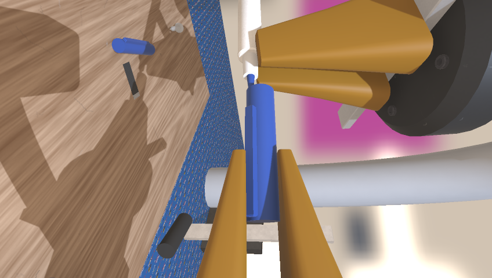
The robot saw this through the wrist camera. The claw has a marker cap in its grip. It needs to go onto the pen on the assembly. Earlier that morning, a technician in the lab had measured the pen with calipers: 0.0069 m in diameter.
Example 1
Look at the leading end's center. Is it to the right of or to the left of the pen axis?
right
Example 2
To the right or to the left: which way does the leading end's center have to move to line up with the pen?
left
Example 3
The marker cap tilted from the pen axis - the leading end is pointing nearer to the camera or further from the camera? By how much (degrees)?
2° nearer
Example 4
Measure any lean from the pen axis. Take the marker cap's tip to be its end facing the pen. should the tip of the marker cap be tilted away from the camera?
yes
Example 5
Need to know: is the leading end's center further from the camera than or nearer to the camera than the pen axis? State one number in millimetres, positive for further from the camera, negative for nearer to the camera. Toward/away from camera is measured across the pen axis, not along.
0.4
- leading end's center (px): [260, 91]
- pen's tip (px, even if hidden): [250, 89]
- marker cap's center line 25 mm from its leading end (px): [261, 147]
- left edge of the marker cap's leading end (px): [246, 91]
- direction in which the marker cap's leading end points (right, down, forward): [-0.01, -0.92, 0.39]
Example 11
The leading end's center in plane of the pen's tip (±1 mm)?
yes
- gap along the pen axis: 0.6 mm
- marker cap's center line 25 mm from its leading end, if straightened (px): [262, 146]
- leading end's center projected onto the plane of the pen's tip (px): [259, 90]
